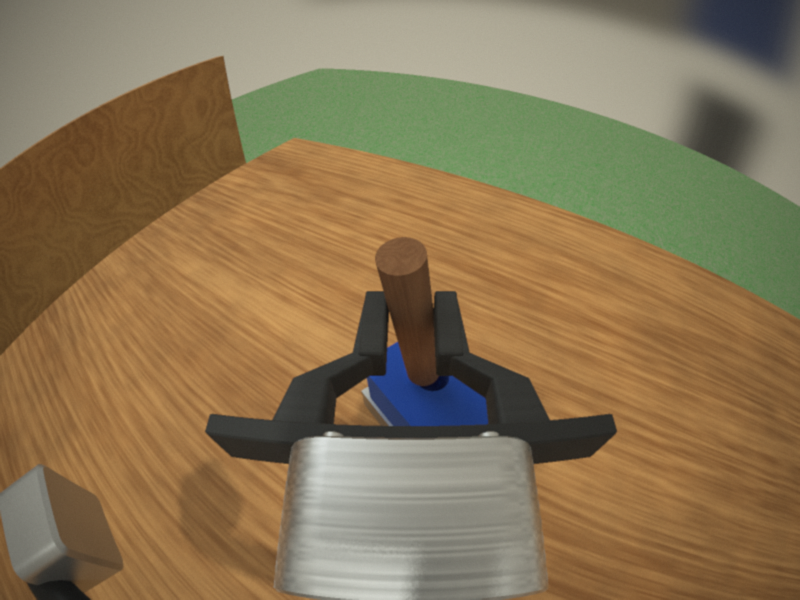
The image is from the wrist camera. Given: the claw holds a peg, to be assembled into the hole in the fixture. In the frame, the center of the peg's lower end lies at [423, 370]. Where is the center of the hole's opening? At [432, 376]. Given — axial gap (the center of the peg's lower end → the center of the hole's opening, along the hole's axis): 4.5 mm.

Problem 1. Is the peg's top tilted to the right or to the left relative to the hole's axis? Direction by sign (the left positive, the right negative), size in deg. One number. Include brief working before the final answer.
Leading end at [423, 370]
50 mm back along its center line: [410, 302]
If it were straight, that would be at [427, 287]
The difference has a component of 15.8 px to the left
At about 3.12 px/mm, that's 15.8 / 3.12 = 5.1 mm
Its top leans asin(5.1 / 50) = 6° that way, so its leading end points to the right
Final answer: 6
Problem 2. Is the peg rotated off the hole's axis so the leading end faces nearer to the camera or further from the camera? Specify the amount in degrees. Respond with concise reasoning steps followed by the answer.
If it were straight, the peg would be seen about 33° from end-on
It's seen about 26° from end-on
Its top leans 33 - 26 = 7° nearer to the camera, so its leading end points further from the camera
Final answer: 7 degrees further
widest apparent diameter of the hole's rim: 34 px
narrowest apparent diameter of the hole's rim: 28 px
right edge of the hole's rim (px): [449, 377]
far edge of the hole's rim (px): [433, 362]
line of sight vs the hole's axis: 32 degrees
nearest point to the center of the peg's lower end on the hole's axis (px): [432, 371]
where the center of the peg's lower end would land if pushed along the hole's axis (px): [423, 376]
